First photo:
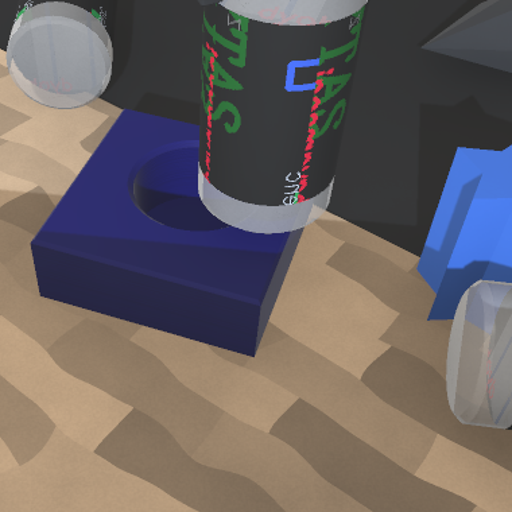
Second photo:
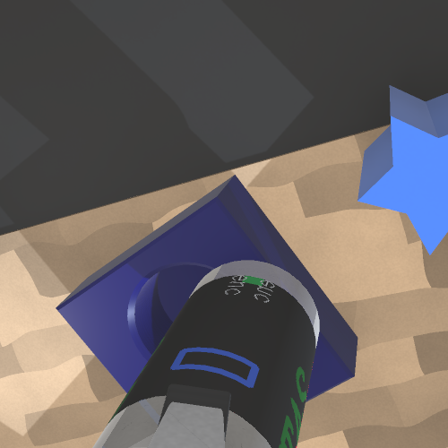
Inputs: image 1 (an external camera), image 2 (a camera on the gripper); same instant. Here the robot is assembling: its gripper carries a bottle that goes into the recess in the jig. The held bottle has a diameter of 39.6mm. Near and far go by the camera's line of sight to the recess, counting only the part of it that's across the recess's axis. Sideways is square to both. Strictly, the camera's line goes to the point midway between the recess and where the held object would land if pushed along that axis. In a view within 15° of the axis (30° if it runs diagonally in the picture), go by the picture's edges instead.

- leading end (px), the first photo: (263, 192)
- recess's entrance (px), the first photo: (197, 183)
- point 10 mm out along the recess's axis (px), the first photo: (198, 157)
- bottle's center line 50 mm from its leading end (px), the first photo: (281, 39)
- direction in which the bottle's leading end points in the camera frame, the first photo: [-0.02, 0.64, 0.77]
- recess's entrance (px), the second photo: (193, 325)
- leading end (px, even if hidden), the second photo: (254, 318)
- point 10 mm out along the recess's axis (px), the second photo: (183, 342)
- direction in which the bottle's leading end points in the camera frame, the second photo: [0.17, -0.29, 0.94]
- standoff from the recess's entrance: 8 mm
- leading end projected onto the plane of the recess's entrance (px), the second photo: (259, 305)
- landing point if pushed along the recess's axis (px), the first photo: (261, 211)
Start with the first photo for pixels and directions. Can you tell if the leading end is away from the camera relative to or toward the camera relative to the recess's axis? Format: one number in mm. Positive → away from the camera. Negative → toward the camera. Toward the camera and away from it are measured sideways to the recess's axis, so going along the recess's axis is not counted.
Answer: -12
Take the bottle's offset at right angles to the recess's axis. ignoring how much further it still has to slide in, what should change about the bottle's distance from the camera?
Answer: make it farther
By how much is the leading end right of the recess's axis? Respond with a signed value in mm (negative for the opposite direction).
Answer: +21
